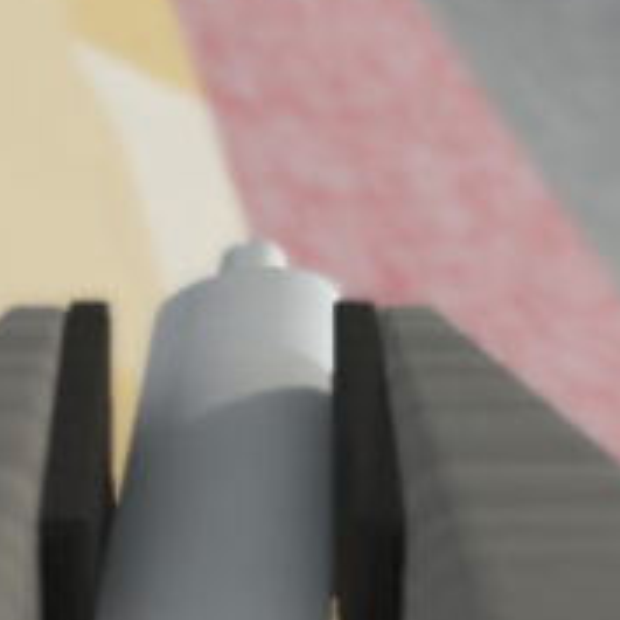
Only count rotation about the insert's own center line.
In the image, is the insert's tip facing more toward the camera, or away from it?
away

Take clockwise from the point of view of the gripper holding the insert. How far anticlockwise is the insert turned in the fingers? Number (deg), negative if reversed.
11

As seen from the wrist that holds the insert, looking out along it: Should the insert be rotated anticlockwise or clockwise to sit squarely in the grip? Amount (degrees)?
11 degrees clockwise
